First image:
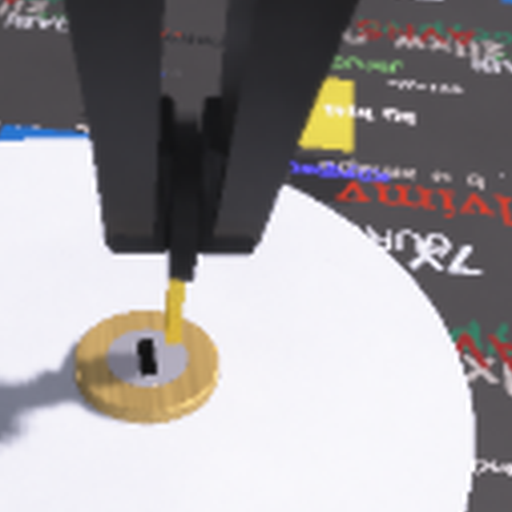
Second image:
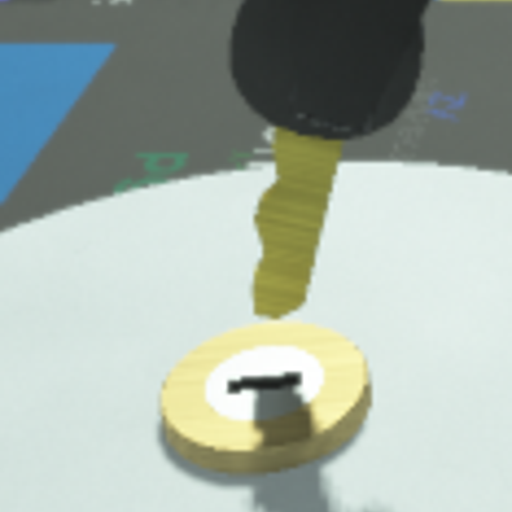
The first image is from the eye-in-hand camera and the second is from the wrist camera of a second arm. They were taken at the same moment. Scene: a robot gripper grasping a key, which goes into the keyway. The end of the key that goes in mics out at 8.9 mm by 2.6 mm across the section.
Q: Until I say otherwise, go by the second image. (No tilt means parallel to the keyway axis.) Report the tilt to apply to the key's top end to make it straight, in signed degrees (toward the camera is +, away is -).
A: -4°
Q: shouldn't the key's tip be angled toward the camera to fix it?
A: yes
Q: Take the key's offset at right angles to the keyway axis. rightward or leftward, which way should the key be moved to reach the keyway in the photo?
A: leftward
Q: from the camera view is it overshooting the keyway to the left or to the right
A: to the right
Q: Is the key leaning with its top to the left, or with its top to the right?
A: Top to the right
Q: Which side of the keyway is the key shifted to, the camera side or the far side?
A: The far side, 4 mm.
